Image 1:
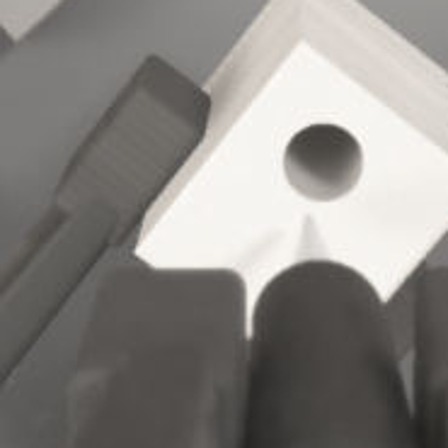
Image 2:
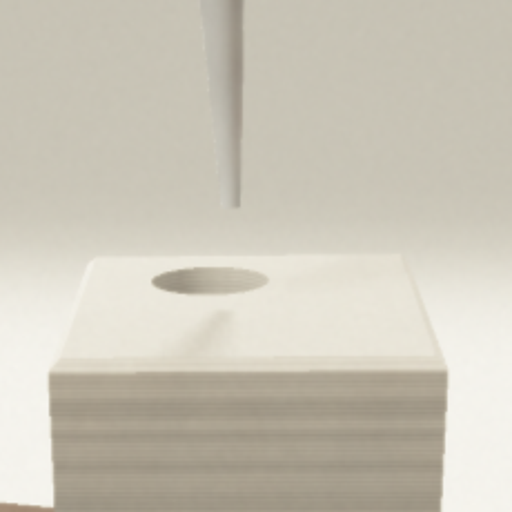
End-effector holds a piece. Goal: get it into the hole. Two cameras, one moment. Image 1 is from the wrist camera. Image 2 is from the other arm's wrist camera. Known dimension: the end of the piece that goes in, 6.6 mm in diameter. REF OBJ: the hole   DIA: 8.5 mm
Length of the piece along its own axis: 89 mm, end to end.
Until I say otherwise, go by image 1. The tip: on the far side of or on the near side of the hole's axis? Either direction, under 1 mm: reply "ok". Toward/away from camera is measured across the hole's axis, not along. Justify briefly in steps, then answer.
Image 1: tip at (308, 220), hole at (323, 162)
Image 2: tip at (231, 207), hole at (210, 280)
Let g be the gap along the axis, d the offset away from image 1's camera, and s the offset to the right in image 1
s ≈ -1.6 mm
In image 1 it looks 5.7 mm out along the axis: 0.25 g + 0.97 d + 0.02 s = 5.7
In image 2 it looks 4.9 mm out along the axis: 0.97 g - 0.19 d + 0.15 s = 4.9
Solving: g = 6.1 mm, d = 4.3 mm
So: far side
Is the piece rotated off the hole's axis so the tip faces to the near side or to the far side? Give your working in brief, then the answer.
If it were straight, the piece would be seen about 16° from end-on
It's seen about 11° from end-on
Its back end leans 16 - 11 = 5° to the near side, so its tip points to the far side
So: far side
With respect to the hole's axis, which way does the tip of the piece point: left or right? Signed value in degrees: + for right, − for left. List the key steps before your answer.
Tip at (308, 220)
50 mm back along its center line: (321, 348)
If it were straight, that would be at (309, 405)
The difference has a component of 12.7 px right
At about 13.2 px/mm, that's 12.7 / 13.2 = 1.0 mm
Its back end leans asin(1.0 / 50) = 1° that way, so its tip points left
So: -1
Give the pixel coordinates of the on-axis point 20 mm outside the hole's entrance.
(324, 216)
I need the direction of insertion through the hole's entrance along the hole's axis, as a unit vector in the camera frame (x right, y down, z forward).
[0.06, -0.34, 0.94]
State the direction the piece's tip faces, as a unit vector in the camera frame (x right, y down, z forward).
[0.04, -0.25, 0.97]
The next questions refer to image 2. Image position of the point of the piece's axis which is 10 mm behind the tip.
(224, 53)
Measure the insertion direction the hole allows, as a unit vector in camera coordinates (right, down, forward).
[0.02, 0.91, 0.41]
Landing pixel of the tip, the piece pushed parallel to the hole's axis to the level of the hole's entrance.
(231, 295)
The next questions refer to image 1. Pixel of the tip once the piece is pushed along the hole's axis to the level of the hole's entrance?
(308, 203)
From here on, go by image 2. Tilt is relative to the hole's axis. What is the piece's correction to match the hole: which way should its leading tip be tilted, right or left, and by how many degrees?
Left, 2 degrees
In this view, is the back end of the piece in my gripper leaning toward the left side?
Yes
